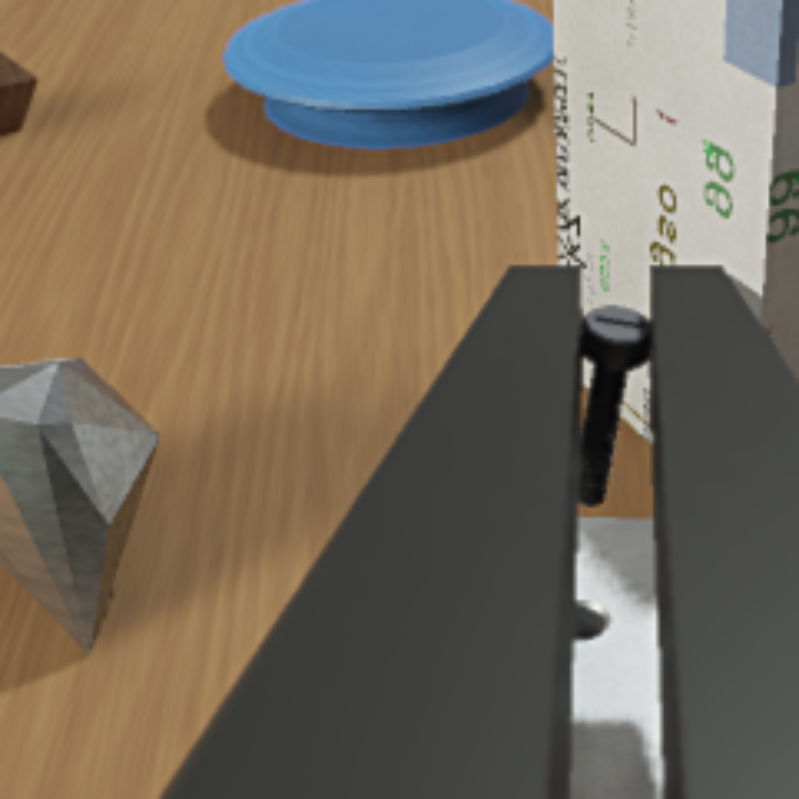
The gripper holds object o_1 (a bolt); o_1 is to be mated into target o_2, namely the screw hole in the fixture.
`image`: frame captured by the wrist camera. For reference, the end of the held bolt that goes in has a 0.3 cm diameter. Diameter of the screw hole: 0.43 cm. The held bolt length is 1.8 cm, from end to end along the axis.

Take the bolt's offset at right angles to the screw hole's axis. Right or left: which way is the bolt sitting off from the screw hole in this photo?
right
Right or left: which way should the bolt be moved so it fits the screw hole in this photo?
left
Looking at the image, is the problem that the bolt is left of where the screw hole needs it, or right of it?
It's right of it.
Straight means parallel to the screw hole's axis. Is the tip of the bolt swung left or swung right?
It's swung left.
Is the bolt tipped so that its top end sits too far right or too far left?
right
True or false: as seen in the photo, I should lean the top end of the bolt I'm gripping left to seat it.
True
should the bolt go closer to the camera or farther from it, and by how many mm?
closer to the camera, 1 mm
